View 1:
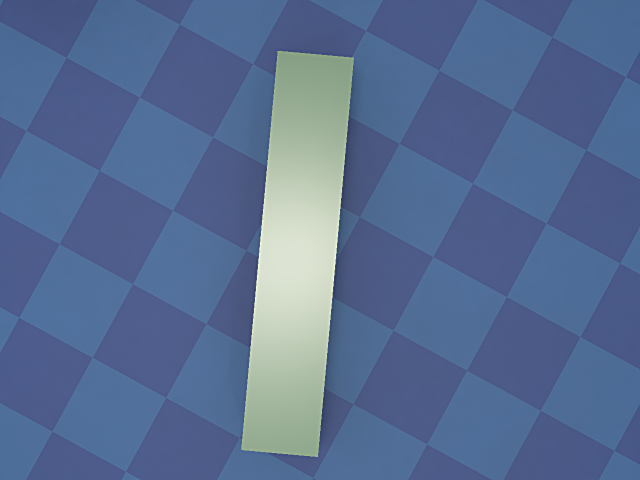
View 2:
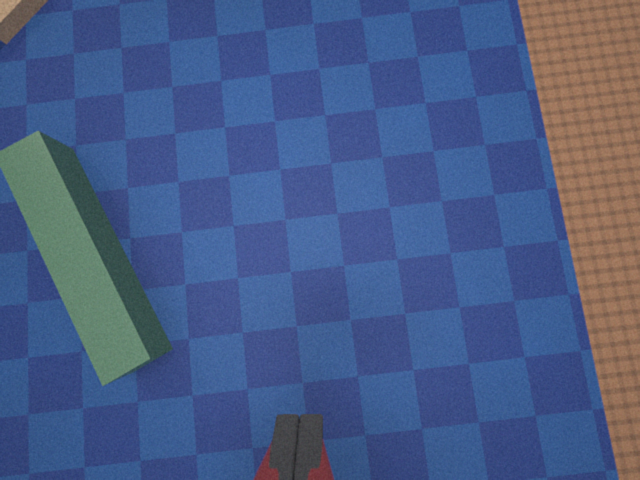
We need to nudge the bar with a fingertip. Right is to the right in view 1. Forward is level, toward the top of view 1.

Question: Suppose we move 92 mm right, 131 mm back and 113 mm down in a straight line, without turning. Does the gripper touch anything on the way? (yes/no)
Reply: yes
